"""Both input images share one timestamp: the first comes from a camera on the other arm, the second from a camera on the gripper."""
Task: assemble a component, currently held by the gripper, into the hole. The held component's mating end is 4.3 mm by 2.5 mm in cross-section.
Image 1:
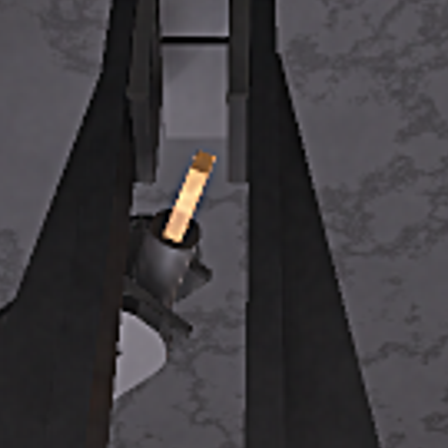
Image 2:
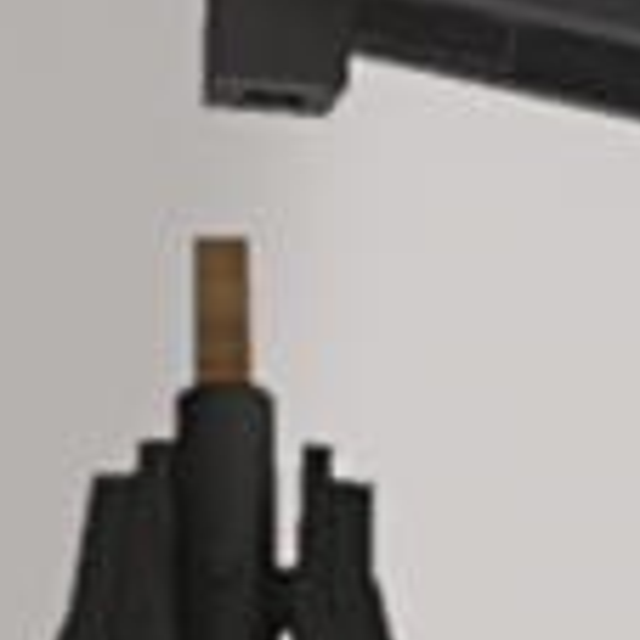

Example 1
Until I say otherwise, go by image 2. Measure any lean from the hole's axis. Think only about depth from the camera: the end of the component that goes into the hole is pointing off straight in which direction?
Away from the camera
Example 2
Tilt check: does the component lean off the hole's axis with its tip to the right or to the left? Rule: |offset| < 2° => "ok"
left
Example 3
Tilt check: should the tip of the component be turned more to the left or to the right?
right
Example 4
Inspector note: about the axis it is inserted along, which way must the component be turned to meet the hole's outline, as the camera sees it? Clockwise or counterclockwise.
clockwise
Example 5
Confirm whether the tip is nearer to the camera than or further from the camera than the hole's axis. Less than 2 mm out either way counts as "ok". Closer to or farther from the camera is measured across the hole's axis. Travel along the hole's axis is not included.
ok
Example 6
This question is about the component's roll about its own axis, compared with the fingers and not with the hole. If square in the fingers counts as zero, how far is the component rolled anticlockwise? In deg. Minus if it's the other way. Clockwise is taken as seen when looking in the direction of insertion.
1
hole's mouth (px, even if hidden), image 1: (200, 112)
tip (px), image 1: (203, 162)
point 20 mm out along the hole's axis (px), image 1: (203, 226)
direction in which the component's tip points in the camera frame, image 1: [0.31, -0.76, -0.57]
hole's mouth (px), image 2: (273, 98)
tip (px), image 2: (221, 244)
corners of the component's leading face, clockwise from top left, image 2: (191, 236), (249, 234), (251, 252), (193, 254)
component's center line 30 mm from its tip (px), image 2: (228, 619)
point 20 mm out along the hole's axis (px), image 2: (265, 360)
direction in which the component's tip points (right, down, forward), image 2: [-0.04, -0.92, 0.40]
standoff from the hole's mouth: 11.5 mm
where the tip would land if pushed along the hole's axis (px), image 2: (226, 93)
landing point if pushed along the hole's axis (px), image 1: (201, 95)
